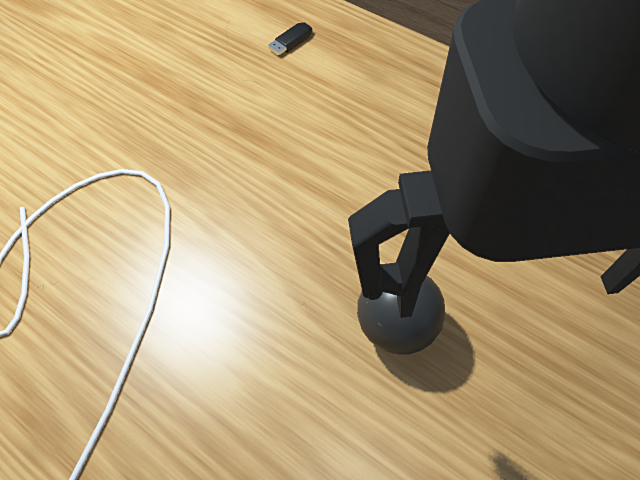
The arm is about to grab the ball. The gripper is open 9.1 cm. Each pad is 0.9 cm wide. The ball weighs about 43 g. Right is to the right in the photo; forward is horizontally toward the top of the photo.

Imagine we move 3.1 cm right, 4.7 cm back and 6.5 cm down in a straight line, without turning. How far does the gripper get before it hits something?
All the way
